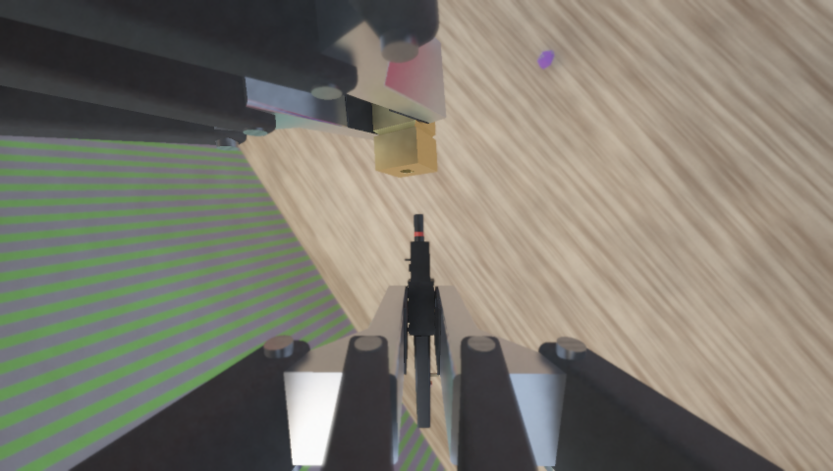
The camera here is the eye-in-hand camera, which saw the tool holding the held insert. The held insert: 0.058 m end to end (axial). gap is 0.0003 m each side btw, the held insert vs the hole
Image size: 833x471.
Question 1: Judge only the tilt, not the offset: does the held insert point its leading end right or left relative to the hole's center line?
Right
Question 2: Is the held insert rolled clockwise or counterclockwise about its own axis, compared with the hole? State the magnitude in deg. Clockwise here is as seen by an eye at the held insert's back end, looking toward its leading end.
Hard to tell from this view: somewhere between 37 degrees clockwise and 0 degrees. I'd look again from closer, or from another side.
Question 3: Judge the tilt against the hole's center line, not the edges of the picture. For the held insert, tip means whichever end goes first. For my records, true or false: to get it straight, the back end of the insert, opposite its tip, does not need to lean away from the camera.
False
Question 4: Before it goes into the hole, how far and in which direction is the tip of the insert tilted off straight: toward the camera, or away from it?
2° away from the camera
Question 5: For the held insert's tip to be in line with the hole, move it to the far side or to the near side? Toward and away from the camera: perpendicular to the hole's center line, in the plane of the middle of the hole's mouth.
Near side
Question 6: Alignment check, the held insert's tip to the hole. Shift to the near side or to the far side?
Near side
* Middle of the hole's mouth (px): (407,171)
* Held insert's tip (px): (419,214)
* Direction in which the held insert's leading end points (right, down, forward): [-0.02, -1.00, 0.04]
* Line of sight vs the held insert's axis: 84 degrees
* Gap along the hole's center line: 11.5 mm
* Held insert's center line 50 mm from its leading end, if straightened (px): (428,387)
